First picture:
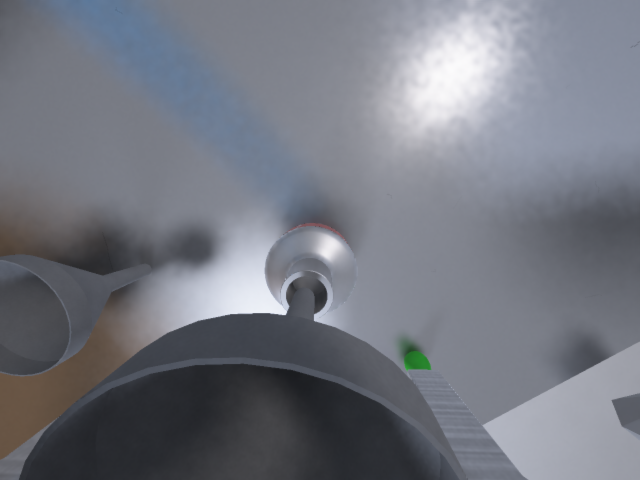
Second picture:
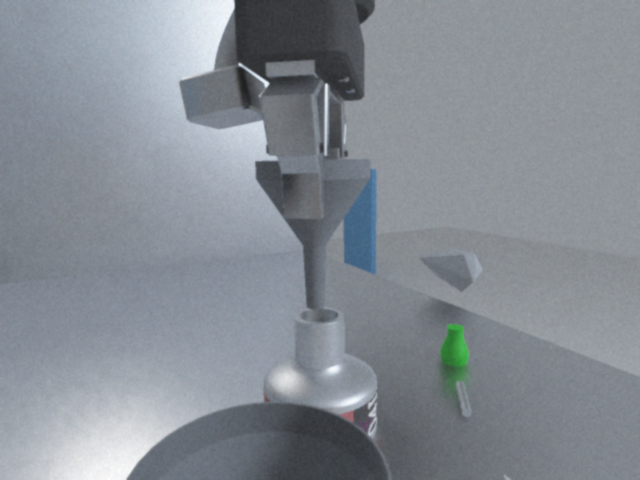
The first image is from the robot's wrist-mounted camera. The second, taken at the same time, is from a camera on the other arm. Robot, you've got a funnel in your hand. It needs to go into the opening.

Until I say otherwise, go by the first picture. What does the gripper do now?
It's lined up and straight, so guide it straight in.
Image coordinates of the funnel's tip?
(304, 297)
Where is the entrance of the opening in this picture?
(306, 296)
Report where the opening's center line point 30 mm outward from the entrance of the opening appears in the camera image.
(301, 326)
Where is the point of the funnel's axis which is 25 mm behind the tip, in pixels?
(298, 322)
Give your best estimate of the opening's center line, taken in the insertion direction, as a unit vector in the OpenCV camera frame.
[0.01, -0.17, 0.99]
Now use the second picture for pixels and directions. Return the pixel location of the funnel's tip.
(315, 306)
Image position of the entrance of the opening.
(319, 315)
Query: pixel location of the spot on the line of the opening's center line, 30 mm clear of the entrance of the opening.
(318, 266)
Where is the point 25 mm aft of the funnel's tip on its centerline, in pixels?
(314, 265)
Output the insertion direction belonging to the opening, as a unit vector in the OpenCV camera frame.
[0.02, 0.98, 0.18]
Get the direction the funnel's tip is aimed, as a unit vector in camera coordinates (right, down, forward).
[0.02, 0.98, 0.18]
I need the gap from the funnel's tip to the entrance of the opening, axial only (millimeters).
6
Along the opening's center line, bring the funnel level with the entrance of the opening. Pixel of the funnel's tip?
(315, 315)
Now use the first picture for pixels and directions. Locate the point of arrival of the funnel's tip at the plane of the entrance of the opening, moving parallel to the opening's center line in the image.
(305, 292)
